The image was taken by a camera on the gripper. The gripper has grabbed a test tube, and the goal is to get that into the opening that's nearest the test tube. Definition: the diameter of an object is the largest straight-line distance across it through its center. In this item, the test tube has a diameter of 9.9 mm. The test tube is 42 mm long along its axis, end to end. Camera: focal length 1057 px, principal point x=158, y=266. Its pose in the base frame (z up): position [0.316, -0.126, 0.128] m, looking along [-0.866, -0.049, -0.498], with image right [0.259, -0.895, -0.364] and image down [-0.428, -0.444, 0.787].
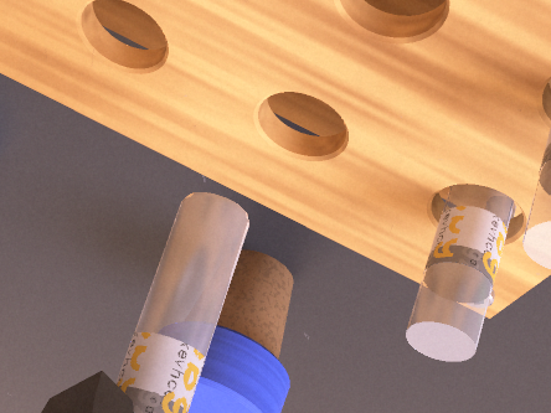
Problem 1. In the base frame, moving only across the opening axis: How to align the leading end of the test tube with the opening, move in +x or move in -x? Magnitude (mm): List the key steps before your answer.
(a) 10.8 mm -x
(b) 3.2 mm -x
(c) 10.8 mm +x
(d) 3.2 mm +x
Move right ≈ 6.5 mm, along [0.11, -0.99, 0.00]
Move away from the camera ≈ 4.0 mm, along [-0.99, -0.11, 0.00]
x: 6.5 × 0.11 + 4.0 × -0.99 = -3.2 mm
Answer: b
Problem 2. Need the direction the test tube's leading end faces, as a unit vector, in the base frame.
[0.16, 0.09, -0.98]
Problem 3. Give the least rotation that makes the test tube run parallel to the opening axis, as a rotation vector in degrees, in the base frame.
[-5, 9, 0]
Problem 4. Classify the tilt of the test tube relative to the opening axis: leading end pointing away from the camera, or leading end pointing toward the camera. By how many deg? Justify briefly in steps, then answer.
If it were straight, the test tube would be seen about 56° from end-on
It's seen about 66° from end-on
Its tail end leans 66 - 56 = 10° away from the camera, so its leading end points toward the camera
Answer: 10 deg toward
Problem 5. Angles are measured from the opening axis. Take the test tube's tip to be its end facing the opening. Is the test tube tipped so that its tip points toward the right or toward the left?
Its tip points toward the left.
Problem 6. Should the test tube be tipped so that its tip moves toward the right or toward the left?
Its tip should move toward the right.
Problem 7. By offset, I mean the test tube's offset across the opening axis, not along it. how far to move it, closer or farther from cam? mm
farther, 4.0 mm
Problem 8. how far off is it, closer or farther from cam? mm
closer, 4.0 mm
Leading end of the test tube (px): x=216, y=208
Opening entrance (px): x=300, y=127
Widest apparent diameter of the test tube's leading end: 65 px
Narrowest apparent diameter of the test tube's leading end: 26 px
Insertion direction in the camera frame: [0.36, -0.79, 0.50]
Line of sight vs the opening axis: 50 deg
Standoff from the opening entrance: 22.3 mm
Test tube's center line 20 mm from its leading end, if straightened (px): x=164, y=326
